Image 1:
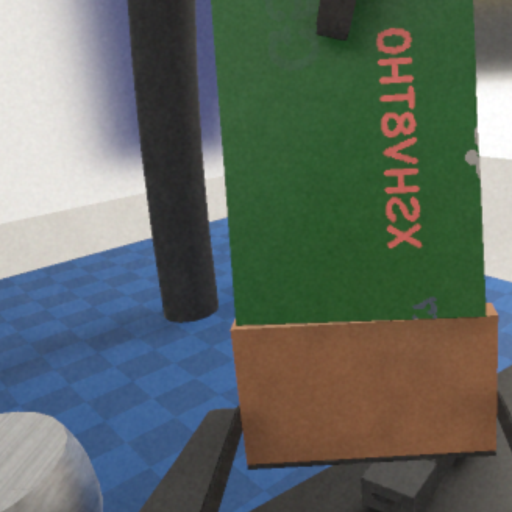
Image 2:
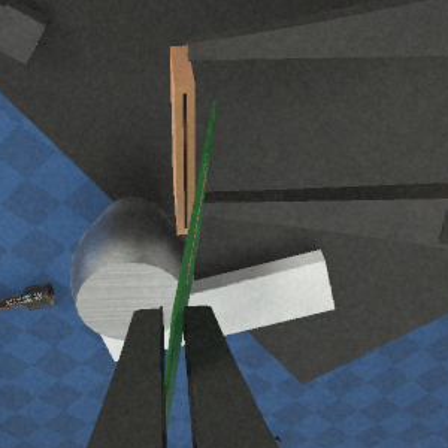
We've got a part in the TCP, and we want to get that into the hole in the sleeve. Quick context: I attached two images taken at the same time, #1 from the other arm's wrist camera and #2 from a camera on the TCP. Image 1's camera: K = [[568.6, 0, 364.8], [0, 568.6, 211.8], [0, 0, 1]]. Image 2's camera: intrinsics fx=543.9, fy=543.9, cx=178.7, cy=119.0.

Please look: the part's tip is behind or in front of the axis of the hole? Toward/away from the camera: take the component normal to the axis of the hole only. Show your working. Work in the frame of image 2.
Image 2: leading end at (206, 171), hole at (185, 165)
Image 1: leading end at (359, 321), hole at (364, 316)
Let g be the gap along the axis, d the offset away from image 2's camera, and s the offset to the right in image 2
s ≈ 6.7 mm
In image 2 it looks 2.7 mm out along the axis: 0.55 g + 0.84 d - 0.03 s = 2.7
In image 1 it looks -1.1 mm out along the axis: 0.9 g - 0.05 d - 0.43 s = -1.1
Solving: g = 2.1 mm, d = 2.1 mm
Answer: Behind

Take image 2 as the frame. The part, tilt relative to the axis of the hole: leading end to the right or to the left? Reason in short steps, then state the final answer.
Leading end at (206, 171)
50 mm back along its center line: (187, 279)
If it were straight, that would be at (225, 279)
The difference has a component of 37.6 px to the left
At about 3.89 px/mm, that's 37.6 / 3.89 = 9.7 mm
Its tail end leans asin(9.7 / 50) = 11° that way, so its leading end points to the right
Answer: Right

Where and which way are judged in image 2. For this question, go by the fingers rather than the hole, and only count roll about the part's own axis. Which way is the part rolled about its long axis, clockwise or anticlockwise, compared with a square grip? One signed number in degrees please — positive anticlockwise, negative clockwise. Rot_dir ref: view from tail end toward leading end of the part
-6

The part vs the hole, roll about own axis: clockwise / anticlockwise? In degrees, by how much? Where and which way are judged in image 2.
5 degrees clockwise
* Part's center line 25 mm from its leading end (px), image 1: (352, 205)
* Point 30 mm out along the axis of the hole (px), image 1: (357, 187)
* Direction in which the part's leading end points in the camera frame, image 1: [0.06, 1.00, 0.08]
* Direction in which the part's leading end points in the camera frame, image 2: [0.14, -0.48, 0.87]
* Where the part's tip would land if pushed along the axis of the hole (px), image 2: (205, 167)
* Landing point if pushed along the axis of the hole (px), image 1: (359, 330)
